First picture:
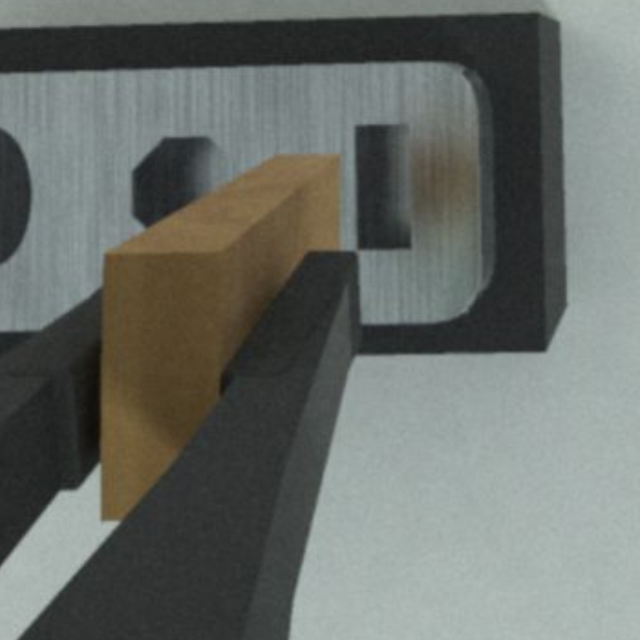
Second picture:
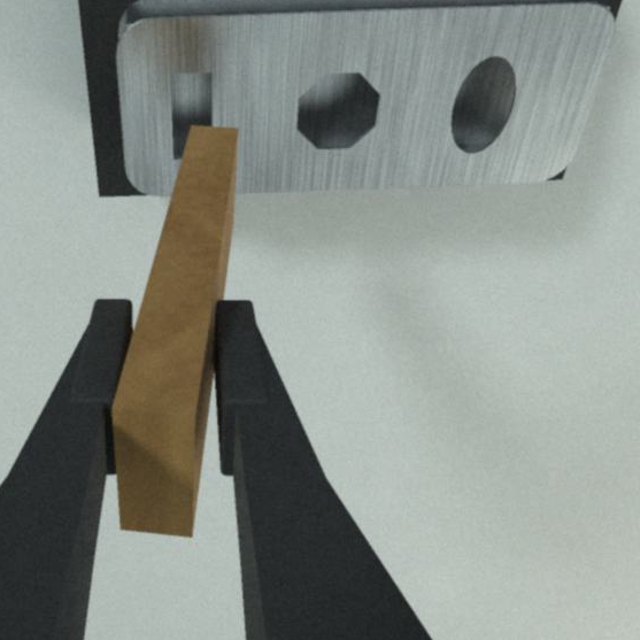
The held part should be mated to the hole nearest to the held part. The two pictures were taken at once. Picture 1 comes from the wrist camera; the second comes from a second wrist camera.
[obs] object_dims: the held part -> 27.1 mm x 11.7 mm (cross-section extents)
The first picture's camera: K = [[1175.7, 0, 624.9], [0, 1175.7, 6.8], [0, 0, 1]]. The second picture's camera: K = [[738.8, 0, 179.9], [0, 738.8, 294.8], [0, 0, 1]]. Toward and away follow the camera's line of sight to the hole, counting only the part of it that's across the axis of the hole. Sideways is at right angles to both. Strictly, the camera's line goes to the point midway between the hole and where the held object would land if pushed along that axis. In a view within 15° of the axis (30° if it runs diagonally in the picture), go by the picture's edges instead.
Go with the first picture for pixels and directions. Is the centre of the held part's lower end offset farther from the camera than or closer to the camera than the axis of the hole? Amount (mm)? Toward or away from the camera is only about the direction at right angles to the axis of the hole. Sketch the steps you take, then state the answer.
The first picture: leading end at [307, 227], hole at [382, 187]
The second picture: leading end at [213, 176], hole at [192, 117]
Let g be the gap along the axis, d the offset away from the first picture's camera, and s the offset downward in the first picture
s ≈ 1.8 mm
In the first picture it looks 15.2 mm out along the axis: 0.26 g + 0.97 d - 0.01 s = 15.2
In the second picture it looks 15.2 mm out along the axis: 0.42 g - 0.25 d - 0.87 s = 15.2
Solving: g = 42.5 mm, d = 4.3 mm
Answer: farther, 4.3 mm
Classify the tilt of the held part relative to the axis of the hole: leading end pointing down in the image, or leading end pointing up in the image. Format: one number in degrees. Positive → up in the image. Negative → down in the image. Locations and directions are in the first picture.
5
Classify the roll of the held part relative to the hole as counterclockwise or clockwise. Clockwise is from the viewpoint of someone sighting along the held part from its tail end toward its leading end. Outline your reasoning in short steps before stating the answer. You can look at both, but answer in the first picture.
Across its leading end, its midline runs from [275, 228] to [339, 227]
Matched to the hole, that would run from [275, 229] to [339, 226]
So it's rolled about 2° clockwise
Answer: clockwise
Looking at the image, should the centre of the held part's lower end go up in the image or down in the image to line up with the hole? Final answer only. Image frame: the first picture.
up
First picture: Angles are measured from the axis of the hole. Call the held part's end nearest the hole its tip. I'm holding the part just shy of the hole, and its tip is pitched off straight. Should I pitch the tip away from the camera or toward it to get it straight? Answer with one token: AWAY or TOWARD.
TOWARD
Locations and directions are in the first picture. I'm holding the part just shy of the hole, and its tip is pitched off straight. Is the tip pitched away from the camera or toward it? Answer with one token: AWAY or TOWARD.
AWAY
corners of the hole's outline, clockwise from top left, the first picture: [354, 125], [409, 123], [411, 249], [356, 250]
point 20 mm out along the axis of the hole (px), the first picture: [358, 196]
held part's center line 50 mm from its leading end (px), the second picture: [191, 289]
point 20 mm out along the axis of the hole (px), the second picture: [195, 147]
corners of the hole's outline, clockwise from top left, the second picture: [170, 74], [212, 72], [212, 158], [173, 159]
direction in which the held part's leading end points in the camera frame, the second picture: [0.12, -0.58, 0.80]
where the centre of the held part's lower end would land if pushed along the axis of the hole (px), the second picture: [203, 107]
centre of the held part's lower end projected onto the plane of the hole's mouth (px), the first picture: [367, 202]
